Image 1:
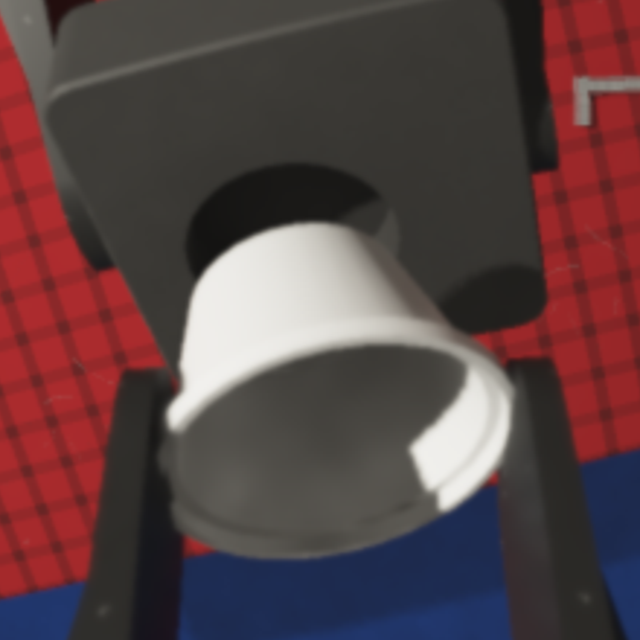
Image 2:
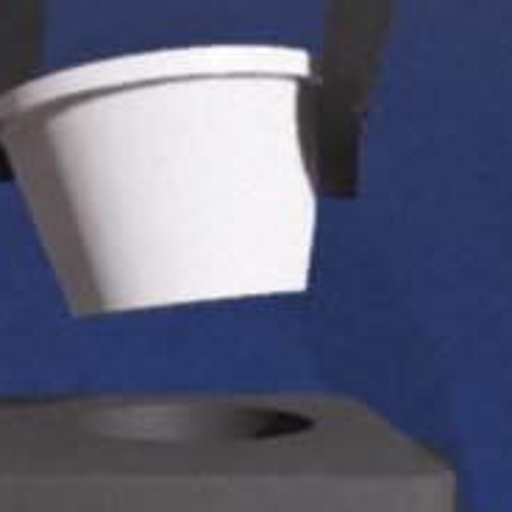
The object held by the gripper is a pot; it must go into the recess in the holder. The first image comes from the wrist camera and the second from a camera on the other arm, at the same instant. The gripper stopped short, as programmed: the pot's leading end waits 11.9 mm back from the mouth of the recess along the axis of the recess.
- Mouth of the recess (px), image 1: [292, 247]
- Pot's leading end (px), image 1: [297, 302]
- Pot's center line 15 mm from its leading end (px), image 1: [327, 415]
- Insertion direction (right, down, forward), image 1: [-0.07, -0.78, 0.63]
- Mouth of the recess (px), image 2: [193, 420]
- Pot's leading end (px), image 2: [188, 303]
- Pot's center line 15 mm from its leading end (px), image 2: [169, 151]
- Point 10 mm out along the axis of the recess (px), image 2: [193, 321]
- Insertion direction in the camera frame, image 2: [0.00, 0.98, 0.22]
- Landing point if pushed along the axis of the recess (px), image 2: [188, 425]
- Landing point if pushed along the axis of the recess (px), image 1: [291, 227]
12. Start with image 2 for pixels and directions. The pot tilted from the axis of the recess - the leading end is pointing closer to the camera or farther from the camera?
Closer
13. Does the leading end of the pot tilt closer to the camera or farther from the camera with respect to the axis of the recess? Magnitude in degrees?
4 deg closer
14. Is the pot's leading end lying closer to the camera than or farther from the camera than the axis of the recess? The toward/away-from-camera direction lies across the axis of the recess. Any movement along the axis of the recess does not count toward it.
Closer
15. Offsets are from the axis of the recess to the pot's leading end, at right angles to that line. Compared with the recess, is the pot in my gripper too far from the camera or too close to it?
It's too close to the camera.
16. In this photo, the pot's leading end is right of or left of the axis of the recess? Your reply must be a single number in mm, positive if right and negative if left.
-0.5
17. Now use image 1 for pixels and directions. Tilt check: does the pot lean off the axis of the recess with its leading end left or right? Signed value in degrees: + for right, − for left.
-8
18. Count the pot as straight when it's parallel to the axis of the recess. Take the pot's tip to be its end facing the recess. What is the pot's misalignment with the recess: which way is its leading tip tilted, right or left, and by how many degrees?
Left, 8 degrees
